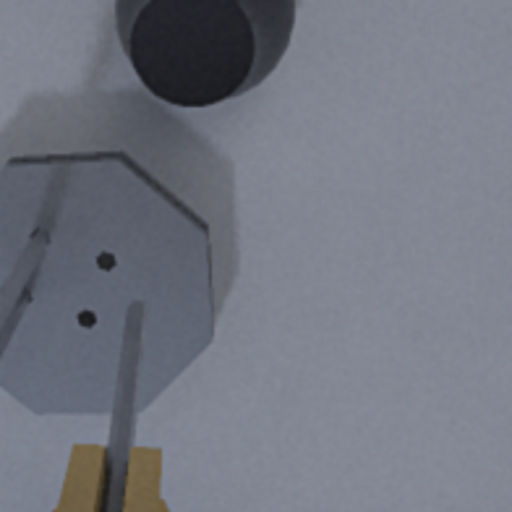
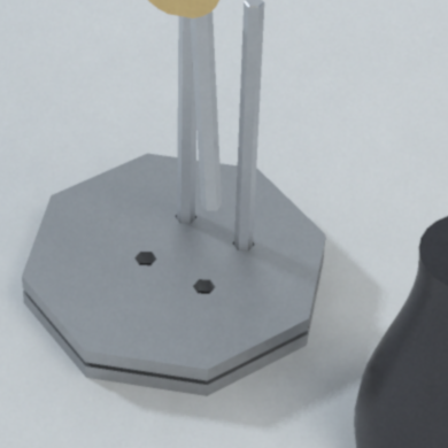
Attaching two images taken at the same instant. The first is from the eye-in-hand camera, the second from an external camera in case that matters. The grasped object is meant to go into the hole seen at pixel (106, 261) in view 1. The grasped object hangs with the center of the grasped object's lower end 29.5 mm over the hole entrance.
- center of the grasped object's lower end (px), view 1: (137, 308)
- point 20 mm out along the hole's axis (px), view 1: (90, 302)
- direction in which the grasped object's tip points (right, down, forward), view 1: [0.03, -0.38, 0.93]
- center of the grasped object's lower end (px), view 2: (211, 205)
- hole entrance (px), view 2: (204, 286)
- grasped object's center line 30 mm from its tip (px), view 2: (204, 68)
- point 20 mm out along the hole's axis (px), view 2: (206, 206)
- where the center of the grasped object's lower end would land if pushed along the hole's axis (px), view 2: (208, 326)
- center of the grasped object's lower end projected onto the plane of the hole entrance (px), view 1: (154, 246)
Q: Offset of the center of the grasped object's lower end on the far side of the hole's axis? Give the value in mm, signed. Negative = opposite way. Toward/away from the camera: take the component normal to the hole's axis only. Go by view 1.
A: -5.8
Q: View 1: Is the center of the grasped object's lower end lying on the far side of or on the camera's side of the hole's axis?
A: camera's side
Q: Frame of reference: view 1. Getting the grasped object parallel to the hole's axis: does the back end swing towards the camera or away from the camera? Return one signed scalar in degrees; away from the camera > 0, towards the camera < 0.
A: -1
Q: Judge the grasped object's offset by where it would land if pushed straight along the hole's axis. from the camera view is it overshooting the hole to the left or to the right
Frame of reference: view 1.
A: to the right
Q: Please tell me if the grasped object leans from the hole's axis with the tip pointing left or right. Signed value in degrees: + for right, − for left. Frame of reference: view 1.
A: -4
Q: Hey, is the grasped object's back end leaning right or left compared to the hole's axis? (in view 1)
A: right
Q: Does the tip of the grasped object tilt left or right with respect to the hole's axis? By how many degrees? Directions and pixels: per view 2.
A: right, 3°
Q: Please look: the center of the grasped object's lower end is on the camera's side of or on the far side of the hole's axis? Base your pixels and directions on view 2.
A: camera's side
